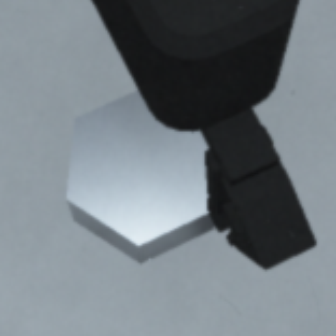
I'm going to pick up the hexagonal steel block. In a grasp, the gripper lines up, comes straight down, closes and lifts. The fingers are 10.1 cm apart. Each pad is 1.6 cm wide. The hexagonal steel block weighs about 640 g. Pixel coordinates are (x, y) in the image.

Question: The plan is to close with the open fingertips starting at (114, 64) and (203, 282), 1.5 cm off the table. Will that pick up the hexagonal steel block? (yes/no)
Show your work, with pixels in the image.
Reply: Way in: clear.
The fingers overlap it by 1.2 cm from their tips.
Width at the pads: 5.9 cm
Once gripped, the pads press on it about 5° from head-on.
Weight: about 640 g
Center of mass: (145, 175), 0.5 cm horizontally from the middle of where it's gripped
The pads can hold that.
Answer: yes
